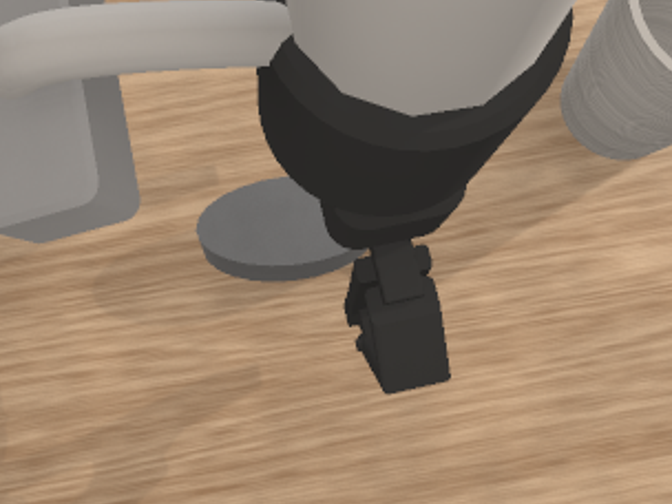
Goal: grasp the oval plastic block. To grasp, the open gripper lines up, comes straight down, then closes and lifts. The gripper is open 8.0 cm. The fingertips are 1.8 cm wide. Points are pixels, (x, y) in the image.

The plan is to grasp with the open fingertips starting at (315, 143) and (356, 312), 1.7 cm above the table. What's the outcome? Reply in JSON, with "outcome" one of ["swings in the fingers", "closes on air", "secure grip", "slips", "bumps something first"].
{"outcome": "secure grip"}
